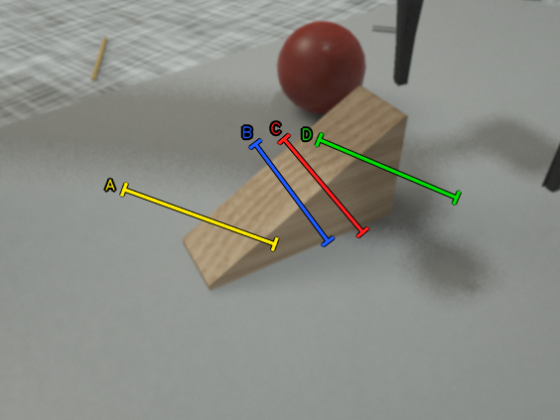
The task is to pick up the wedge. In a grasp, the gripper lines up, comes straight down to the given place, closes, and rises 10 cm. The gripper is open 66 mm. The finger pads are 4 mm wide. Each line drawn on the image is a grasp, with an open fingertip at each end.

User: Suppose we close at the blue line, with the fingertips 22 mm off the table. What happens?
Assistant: It's held firmly, and lifts cleanly.
